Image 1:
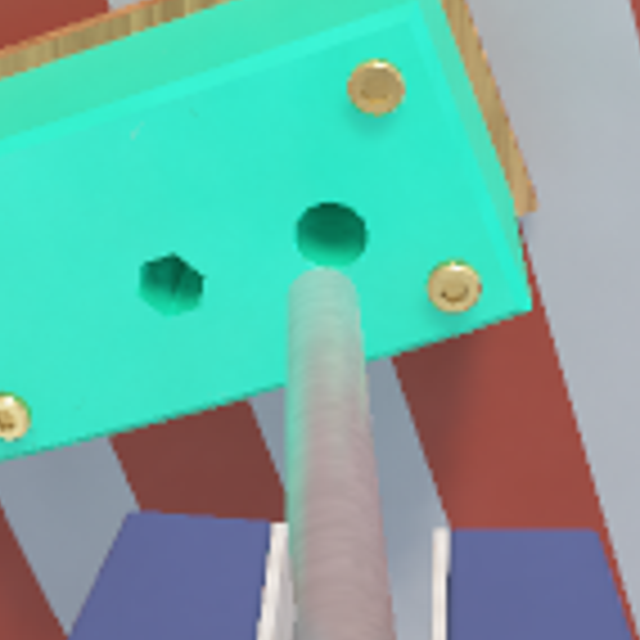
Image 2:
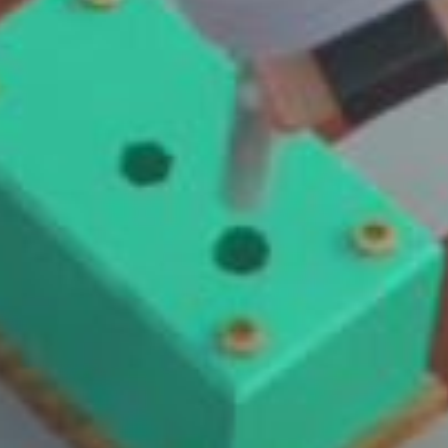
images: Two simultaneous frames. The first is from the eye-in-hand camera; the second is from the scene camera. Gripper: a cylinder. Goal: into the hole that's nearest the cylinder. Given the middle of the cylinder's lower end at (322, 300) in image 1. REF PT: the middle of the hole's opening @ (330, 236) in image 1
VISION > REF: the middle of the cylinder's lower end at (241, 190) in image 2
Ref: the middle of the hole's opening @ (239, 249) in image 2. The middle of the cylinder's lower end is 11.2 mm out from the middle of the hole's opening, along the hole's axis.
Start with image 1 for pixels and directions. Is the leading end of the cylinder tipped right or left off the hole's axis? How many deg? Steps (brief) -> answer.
Leading end at (322, 300)
30 mm back along its center line: (334, 522)
If it were straight, that would be at (292, 520)
The difference has a component of 42.2 px right
At about 17.09 px/mm, that's 42.2 / 17.09 = 2.5 mm
Its tail end leans asin(2.5 / 30) = 5° that way, so its leading end points left
Final answer: Left, 5°

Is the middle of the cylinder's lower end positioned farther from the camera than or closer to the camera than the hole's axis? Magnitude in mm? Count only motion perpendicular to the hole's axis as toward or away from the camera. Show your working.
Image 1: leading end at (322, 300), hole at (330, 236)
Image 2: leading end at (241, 190), hole at (239, 249)
Let g be the gap along the axis, d the offset away from image 1's camera, and s the offset to the right in image 1
s ≈ 0.1 mm
In image 1 it looks 5.1 mm out along the axis: 0.41 g + 0.91 d = 5.1
In image 2 it looks 6.2 mm out along the axis: 0.57 g - 0.28 d - 0.77 s = 6.2
Solving: g = 11.3 mm, d = 0.5 mm
Final answer: Farther, 0.5 mm
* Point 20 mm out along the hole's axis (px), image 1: (315, 346)
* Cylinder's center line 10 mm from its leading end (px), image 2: (250, 140)
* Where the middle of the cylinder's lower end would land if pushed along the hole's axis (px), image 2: (234, 251)
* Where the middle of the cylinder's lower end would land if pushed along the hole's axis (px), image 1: (330, 243)

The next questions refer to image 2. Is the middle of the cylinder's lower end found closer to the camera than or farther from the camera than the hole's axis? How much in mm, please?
Closer, 0.3 mm

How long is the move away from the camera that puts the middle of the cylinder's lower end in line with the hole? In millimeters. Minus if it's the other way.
0.3
